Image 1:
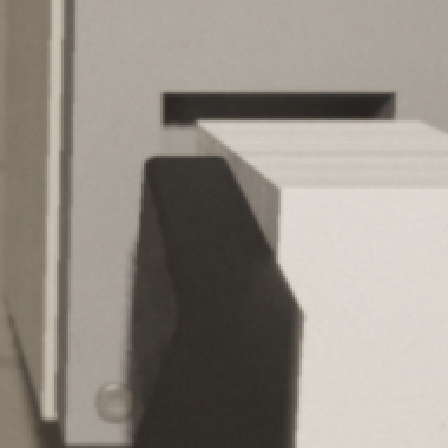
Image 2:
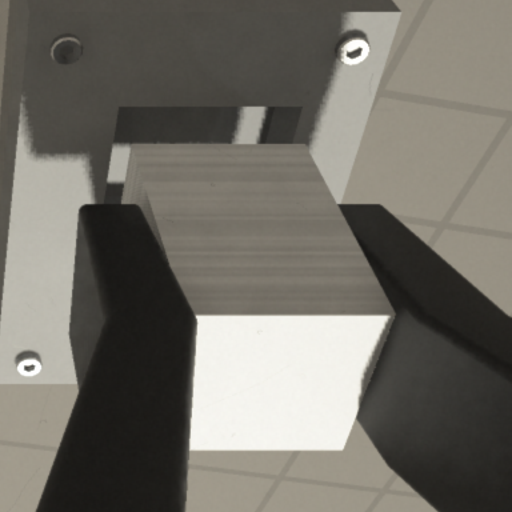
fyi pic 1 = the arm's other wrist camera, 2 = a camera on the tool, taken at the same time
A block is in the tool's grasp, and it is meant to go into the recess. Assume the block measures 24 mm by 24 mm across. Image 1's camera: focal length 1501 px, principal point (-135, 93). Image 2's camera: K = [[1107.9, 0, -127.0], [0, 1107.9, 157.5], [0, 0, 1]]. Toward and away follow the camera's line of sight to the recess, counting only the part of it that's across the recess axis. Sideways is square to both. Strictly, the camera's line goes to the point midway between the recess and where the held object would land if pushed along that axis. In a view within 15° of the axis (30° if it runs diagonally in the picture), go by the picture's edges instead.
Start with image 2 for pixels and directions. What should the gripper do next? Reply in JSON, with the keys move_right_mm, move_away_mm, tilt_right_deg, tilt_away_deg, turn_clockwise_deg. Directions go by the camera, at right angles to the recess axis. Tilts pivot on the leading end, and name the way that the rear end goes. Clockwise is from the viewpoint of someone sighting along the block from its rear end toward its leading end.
{"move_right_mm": 0.6, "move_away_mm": 1.0, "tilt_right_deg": 0, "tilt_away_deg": 0, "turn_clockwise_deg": 0}
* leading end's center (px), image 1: (303, 230)
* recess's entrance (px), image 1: (274, 206)
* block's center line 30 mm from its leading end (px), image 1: (400, 313)
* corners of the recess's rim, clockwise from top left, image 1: (162, 91), (396, 91), (383, 317), (154, 317)
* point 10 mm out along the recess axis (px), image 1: (299, 228)
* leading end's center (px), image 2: (202, 210)
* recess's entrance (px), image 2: (194, 179)
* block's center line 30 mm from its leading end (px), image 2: (260, 366)
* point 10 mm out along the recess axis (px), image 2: (211, 222)
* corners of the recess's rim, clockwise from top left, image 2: (118, 106), (302, 106), (264, 246), (96, 246)
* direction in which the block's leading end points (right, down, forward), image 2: [0.00, -0.60, 0.80]
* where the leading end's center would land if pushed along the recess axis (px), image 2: (189, 176)
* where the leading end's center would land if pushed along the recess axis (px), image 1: (282, 212)

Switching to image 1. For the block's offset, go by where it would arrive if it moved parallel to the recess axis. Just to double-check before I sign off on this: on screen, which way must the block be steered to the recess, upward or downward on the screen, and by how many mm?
Upward, 1 mm

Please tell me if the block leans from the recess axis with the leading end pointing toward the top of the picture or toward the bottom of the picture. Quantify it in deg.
down, 0.4 degrees
